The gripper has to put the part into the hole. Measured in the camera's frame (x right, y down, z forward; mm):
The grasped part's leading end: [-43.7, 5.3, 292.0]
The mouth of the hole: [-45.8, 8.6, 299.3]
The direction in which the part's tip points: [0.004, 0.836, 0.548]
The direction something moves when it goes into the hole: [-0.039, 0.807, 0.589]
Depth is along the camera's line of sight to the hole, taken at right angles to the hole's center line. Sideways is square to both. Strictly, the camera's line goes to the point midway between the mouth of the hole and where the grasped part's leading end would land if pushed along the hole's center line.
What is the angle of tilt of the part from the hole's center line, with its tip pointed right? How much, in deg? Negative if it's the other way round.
2

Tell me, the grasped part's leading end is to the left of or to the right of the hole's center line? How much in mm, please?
Right, 1.2 mm

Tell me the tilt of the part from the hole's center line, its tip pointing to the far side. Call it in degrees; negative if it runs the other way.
-3

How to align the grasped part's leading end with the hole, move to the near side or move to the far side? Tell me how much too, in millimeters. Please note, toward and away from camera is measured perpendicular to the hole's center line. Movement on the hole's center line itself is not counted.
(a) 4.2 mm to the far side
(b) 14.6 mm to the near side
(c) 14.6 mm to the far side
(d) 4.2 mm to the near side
a
